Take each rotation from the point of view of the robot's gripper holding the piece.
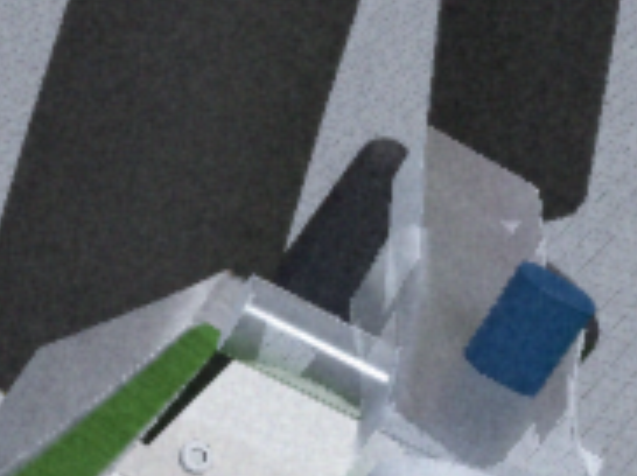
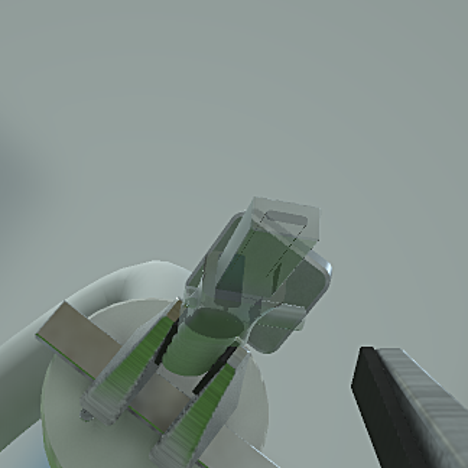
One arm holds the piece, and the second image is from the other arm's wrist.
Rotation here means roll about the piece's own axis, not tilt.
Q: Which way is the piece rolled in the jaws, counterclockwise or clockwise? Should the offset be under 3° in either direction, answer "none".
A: clockwise
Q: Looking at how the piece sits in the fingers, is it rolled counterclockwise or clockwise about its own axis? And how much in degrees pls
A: 30° clockwise
